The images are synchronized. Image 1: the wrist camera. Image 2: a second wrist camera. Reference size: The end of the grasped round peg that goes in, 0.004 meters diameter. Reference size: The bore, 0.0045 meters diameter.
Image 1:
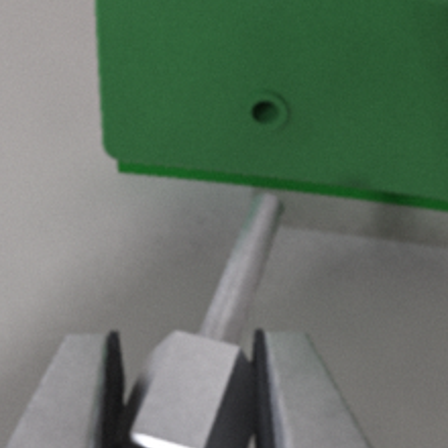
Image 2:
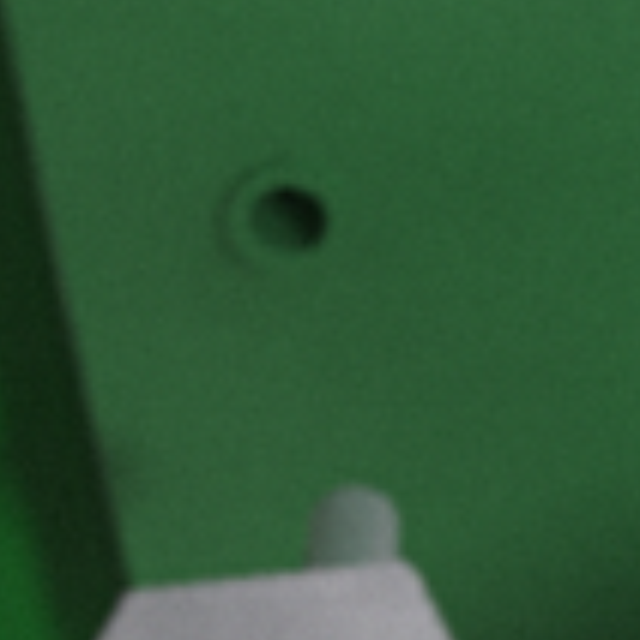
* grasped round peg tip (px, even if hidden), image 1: (269, 204)
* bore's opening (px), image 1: (265, 112)
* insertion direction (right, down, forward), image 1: [0.12, -0.73, 0.68]
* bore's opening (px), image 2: (288, 221)
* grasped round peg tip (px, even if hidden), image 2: (354, 522)
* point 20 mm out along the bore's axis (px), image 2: (273, 419)
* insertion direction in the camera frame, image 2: [0.00, -0.63, 0.78]
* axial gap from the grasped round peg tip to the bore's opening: 0.027 m
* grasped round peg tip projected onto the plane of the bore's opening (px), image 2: (358, 235)
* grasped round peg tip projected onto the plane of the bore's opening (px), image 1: (276, 93)

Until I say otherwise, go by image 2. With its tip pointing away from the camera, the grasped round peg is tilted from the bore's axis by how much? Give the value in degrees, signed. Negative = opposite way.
10

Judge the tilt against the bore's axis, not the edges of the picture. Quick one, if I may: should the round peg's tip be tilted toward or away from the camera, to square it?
Toward

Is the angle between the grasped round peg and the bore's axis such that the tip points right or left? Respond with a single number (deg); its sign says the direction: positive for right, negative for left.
2

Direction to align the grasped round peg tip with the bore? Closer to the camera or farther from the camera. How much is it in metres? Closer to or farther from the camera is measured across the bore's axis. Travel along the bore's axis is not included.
closer, 0.001 m

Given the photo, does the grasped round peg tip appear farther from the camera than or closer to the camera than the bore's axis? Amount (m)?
farther, 0.001 m
